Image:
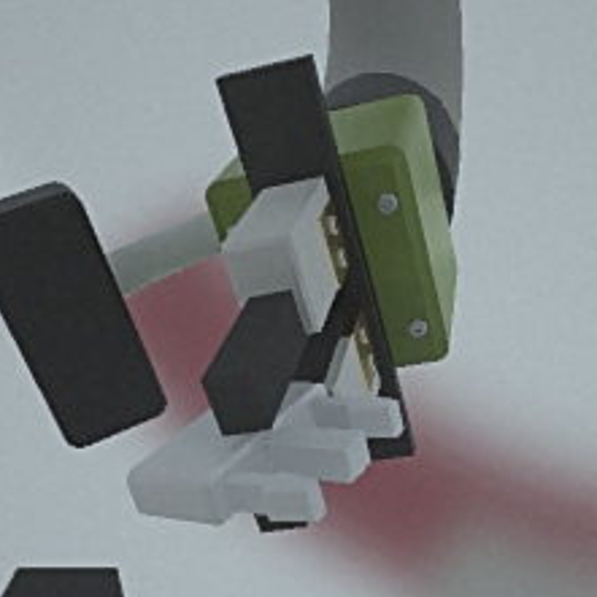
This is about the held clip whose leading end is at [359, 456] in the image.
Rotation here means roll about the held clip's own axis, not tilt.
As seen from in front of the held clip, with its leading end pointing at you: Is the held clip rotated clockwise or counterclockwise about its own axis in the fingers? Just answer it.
Clockwise
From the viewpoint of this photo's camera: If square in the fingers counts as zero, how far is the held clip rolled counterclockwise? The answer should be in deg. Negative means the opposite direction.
-4
